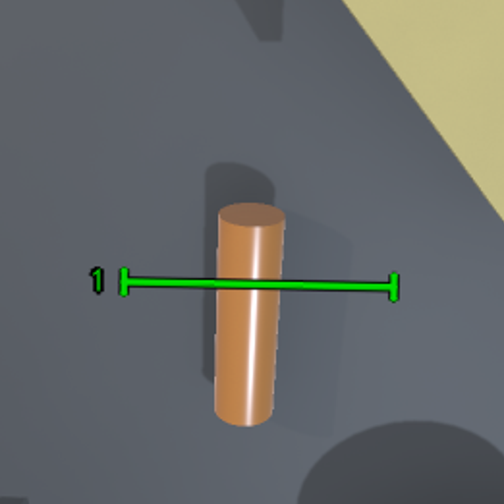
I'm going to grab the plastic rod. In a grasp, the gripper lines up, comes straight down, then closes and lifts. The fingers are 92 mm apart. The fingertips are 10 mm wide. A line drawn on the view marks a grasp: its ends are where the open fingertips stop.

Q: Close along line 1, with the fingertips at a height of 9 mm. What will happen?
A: It's held firmly, and lifts cleanly.
